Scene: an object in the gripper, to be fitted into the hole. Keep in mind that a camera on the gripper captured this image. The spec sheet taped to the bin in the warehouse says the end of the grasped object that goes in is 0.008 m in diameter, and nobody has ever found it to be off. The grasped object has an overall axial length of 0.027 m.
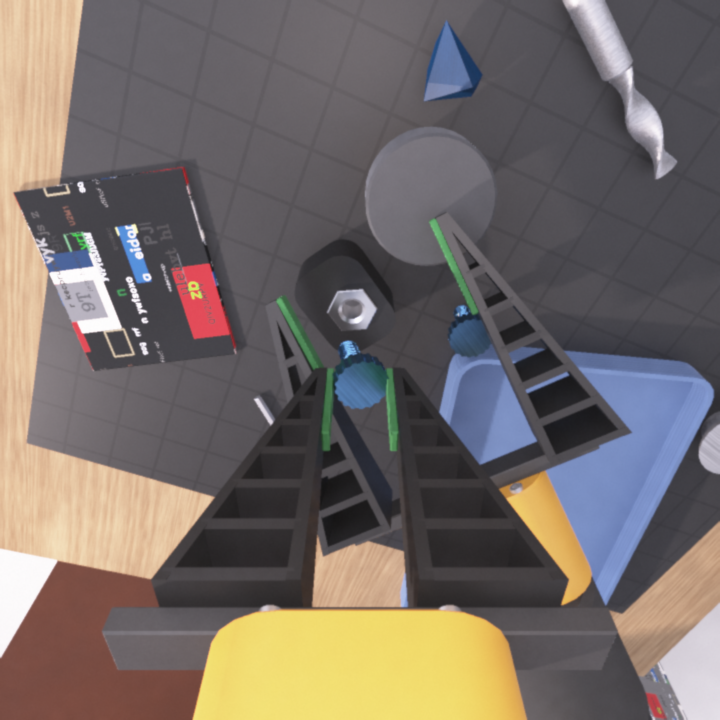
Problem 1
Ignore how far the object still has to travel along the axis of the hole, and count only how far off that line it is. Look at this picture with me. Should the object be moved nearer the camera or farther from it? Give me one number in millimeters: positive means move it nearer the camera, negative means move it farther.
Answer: +2.2 mm
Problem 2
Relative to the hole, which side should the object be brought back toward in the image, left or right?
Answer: Right
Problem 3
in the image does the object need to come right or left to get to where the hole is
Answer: right
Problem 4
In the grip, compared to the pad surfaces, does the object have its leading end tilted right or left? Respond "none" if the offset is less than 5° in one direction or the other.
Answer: left
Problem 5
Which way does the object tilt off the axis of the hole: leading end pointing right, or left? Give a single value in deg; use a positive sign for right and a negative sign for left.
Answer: -12
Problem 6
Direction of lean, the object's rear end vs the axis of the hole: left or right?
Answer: right
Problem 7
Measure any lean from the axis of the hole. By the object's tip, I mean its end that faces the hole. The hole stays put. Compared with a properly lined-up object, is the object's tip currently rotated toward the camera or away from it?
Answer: The tip is rotated 2° away from the camera.
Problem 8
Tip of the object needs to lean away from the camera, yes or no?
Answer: No
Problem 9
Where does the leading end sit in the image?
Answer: (347, 349)
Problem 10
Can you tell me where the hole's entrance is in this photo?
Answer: (352, 311)
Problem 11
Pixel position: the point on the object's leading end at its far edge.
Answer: (347, 358)
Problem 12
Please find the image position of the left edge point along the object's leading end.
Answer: (337, 350)
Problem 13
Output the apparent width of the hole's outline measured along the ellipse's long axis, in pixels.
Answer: 21 px
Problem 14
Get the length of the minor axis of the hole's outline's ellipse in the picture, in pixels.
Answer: 19 px
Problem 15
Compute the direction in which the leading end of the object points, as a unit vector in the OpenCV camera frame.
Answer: [-0.21, -0.48, 0.85]
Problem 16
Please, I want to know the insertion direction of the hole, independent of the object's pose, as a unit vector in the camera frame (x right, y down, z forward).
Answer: [0.00, -0.50, 0.86]
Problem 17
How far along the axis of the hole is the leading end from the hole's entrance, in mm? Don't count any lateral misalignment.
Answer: 30.3 mm
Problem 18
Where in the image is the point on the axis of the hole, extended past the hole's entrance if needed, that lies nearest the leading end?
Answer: (351, 344)
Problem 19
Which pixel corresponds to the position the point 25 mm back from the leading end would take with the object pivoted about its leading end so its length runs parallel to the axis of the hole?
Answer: (346, 384)
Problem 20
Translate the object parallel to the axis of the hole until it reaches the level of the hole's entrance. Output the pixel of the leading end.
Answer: (349, 315)
